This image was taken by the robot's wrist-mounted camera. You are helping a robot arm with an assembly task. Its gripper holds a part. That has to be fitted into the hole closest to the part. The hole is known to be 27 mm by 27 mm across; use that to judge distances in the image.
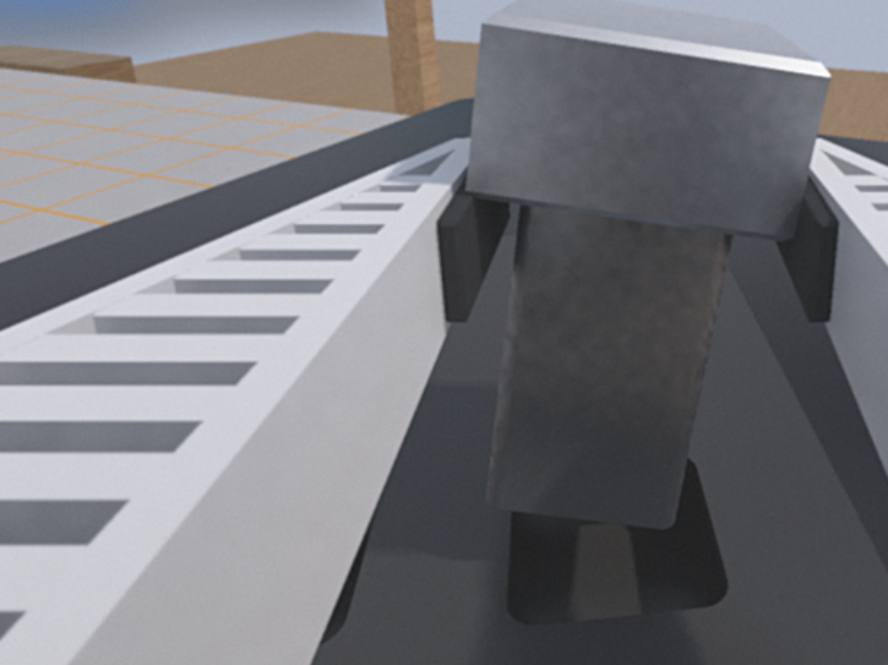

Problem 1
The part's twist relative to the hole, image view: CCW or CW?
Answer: CW
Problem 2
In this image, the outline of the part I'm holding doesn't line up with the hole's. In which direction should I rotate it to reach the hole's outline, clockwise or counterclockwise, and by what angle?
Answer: Counterclockwise, 7°.
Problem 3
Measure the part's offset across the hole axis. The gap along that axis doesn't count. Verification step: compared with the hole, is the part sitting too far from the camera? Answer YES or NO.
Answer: YES
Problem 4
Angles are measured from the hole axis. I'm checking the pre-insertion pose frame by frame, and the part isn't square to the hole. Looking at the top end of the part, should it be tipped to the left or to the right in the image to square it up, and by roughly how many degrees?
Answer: To the left, about 9°
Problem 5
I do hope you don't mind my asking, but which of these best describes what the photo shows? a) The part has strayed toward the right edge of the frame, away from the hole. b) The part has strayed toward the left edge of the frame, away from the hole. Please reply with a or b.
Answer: b
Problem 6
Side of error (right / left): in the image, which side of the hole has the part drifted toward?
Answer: Left
